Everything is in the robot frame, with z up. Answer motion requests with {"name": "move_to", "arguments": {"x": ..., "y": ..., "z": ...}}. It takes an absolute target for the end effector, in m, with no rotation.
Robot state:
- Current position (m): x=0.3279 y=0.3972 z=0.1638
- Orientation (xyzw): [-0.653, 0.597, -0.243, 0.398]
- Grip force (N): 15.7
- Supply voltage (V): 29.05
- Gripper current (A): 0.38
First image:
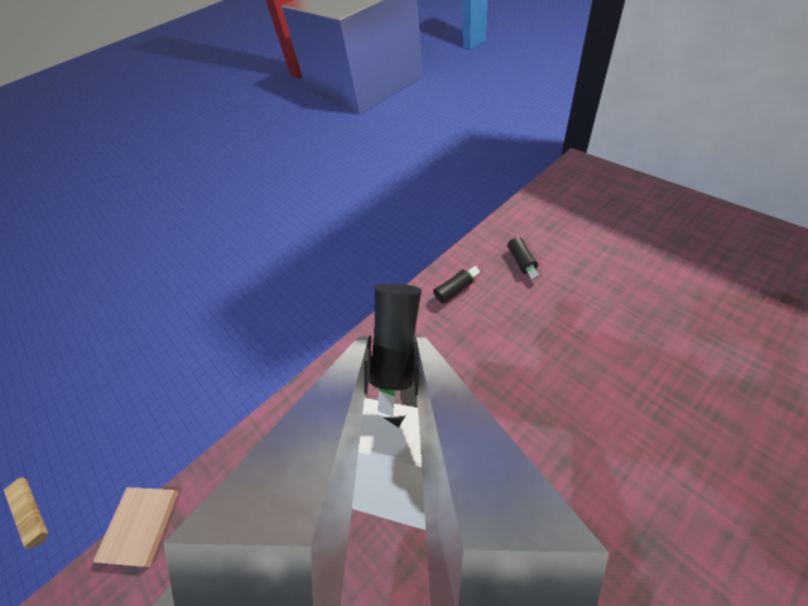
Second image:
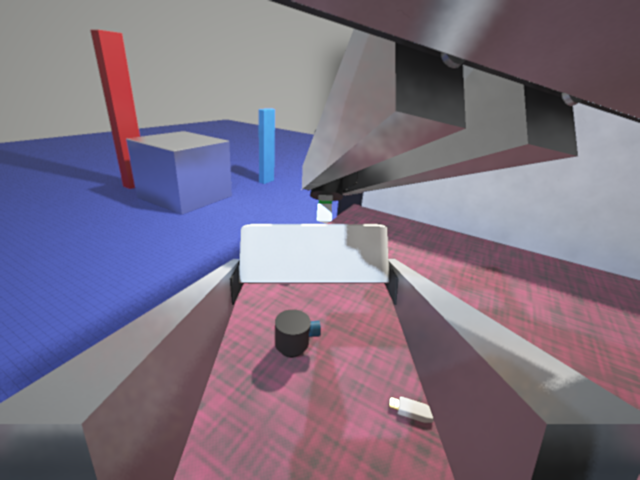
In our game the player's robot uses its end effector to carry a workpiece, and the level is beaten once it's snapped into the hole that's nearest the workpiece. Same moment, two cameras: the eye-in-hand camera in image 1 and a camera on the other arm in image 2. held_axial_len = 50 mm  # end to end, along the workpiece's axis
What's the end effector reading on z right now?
0.1638 m
